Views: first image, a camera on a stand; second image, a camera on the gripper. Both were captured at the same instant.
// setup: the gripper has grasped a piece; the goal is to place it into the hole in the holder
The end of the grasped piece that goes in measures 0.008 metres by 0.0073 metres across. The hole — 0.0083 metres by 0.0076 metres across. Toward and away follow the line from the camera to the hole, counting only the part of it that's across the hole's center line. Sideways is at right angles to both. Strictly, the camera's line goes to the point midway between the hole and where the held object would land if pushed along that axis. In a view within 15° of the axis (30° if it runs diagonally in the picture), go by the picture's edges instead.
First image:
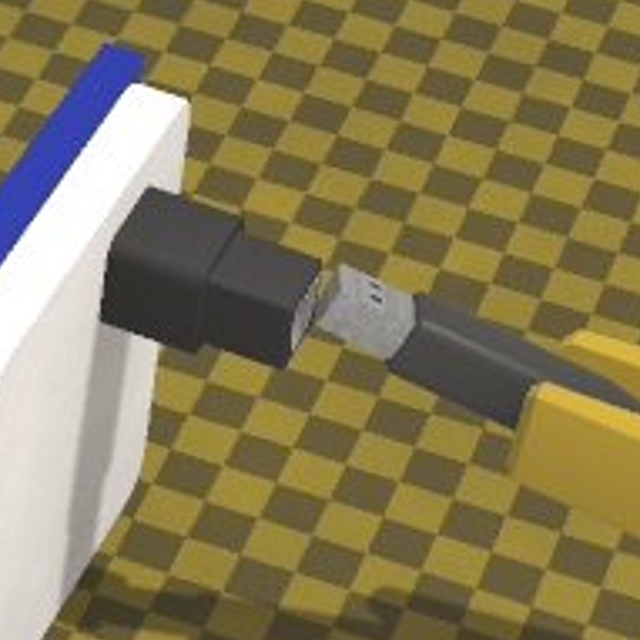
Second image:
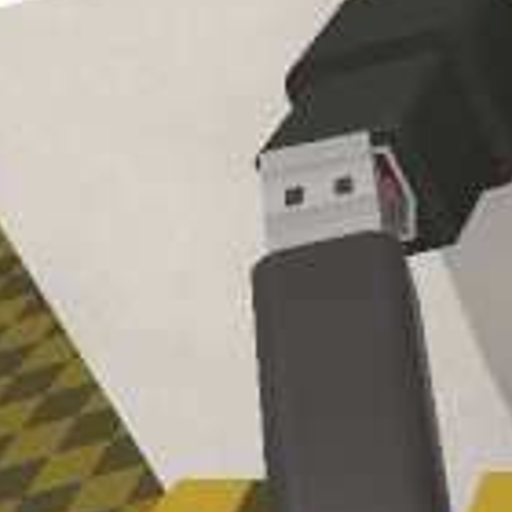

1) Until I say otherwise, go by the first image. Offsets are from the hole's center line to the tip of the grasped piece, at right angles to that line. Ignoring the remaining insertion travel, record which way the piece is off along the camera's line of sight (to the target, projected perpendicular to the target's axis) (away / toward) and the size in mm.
Toward, 2.8 mm

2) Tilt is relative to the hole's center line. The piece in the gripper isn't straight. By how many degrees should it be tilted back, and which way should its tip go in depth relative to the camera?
25°, tip away from the camera

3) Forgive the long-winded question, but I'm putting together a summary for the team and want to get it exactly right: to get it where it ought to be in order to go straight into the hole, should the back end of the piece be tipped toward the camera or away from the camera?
Toward

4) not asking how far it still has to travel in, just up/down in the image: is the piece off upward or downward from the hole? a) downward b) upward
b

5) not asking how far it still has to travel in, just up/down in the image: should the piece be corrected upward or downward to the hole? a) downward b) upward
a

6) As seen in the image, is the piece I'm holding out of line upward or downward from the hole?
upward

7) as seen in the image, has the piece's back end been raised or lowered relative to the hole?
it's been lowered.

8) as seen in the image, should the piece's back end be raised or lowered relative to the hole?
it should be raised.
